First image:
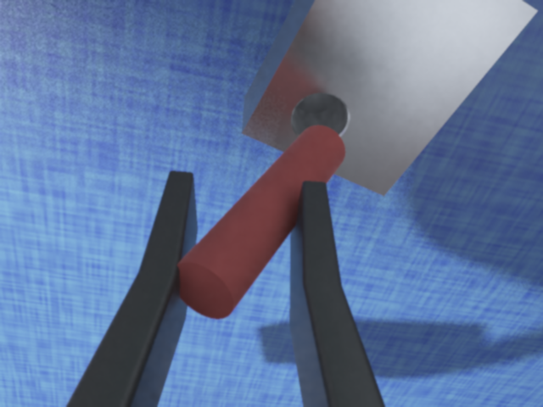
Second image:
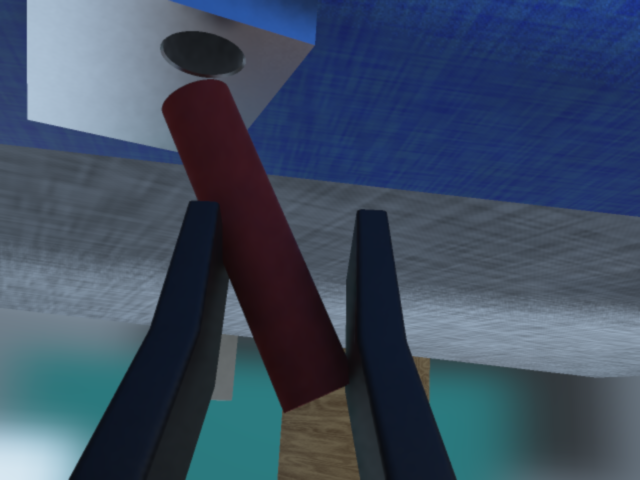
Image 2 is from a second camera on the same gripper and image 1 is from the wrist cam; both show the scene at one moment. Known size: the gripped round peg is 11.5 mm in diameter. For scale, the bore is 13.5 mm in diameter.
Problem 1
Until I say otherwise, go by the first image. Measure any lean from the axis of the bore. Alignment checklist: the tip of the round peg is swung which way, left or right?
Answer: right
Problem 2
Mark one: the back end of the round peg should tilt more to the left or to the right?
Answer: right
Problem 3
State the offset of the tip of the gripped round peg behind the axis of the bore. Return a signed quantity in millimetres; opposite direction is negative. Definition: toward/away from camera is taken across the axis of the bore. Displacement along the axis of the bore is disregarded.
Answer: 2.0
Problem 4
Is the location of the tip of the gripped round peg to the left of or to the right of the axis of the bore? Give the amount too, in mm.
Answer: 0.7 mm left
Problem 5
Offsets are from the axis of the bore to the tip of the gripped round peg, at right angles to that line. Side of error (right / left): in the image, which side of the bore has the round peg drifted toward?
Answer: Left
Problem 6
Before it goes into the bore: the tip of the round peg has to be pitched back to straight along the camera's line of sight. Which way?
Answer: Toward the lens
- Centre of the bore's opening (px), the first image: (320, 119)
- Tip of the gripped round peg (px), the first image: (321, 148)
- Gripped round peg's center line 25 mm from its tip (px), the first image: (274, 204)
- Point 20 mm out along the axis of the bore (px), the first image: (328, 165)
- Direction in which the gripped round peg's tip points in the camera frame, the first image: [0.44, -0.52, 0.73]
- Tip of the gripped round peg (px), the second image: (195, 100)
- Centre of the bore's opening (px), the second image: (203, 56)
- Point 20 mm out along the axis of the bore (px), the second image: (189, 164)
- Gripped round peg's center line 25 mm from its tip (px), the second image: (253, 236)
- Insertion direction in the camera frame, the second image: [0.06, -0.96, 0.28]
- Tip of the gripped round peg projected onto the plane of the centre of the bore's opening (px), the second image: (202, 49)
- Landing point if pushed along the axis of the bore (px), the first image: (318, 127)
